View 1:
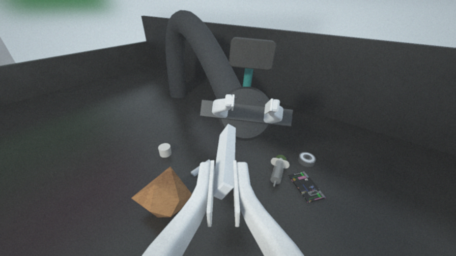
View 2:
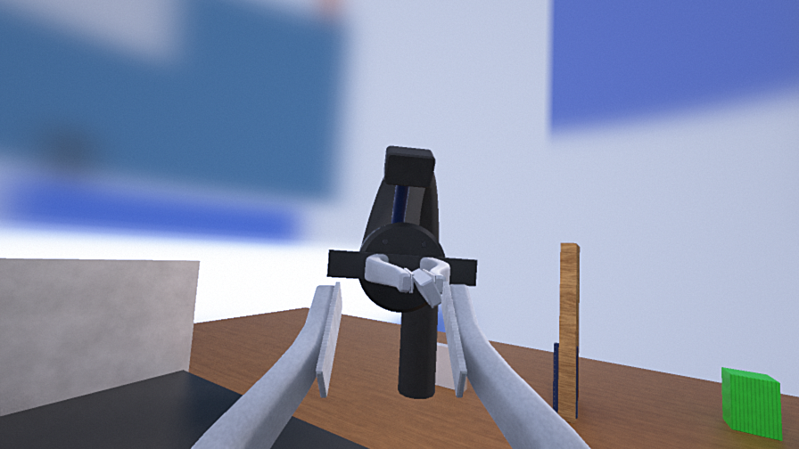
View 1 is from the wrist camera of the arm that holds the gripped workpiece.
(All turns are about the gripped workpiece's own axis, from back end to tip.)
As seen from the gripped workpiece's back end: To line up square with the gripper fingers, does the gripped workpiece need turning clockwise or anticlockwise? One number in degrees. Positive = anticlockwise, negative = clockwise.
31
